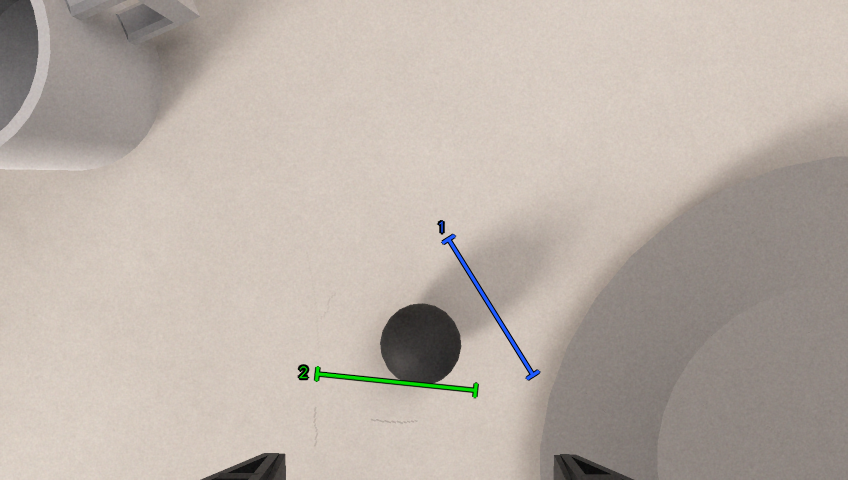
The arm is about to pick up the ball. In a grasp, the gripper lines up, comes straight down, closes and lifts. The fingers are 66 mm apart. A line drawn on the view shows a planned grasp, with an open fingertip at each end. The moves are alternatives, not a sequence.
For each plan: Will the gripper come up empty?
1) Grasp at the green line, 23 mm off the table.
Yes
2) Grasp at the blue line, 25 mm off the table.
Yes
